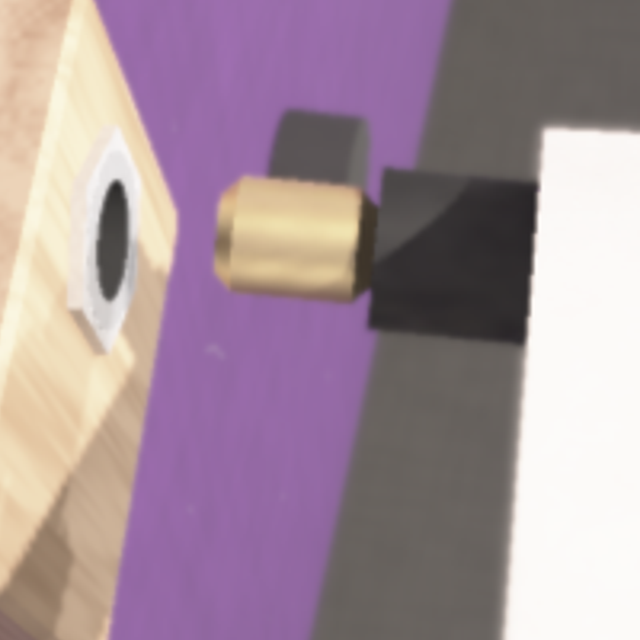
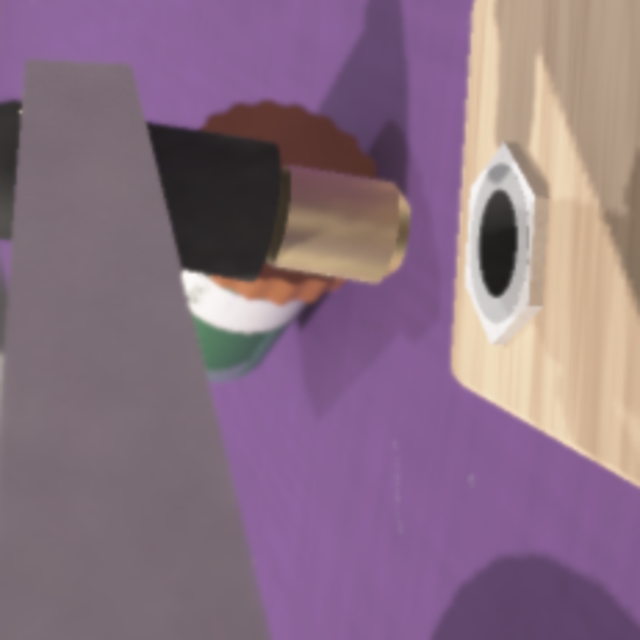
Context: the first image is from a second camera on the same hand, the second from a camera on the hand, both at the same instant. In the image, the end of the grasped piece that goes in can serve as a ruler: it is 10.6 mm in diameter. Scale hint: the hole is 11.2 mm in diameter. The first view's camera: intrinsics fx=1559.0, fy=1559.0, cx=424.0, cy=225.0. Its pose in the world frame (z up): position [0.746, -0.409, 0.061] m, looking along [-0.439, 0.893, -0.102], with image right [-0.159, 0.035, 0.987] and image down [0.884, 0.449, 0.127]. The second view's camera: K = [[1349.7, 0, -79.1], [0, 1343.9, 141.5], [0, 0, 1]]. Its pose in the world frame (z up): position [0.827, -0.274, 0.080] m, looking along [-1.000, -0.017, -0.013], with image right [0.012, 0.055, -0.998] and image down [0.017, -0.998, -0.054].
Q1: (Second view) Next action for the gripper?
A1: Swing the grasped piece's tail end 6.3° toward the bottom of the picture, pivoting on its leading end. Move the grasped piece 1.4 mm to the near side. Then push it straight in.
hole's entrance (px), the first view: (113, 240)
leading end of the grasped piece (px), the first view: (219, 232)
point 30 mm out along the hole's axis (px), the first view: (445, 259)
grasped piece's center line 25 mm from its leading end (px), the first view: (495, 260)
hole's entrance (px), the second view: (497, 243)
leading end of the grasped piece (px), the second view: (398, 235)
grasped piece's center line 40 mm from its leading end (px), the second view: (15, 171)
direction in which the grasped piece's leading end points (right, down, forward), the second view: [0.98, 0.17, -0.07]
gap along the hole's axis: 9.5 mm
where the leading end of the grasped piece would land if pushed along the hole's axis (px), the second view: (492, 240)
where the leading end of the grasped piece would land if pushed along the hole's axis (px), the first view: (116, 226)
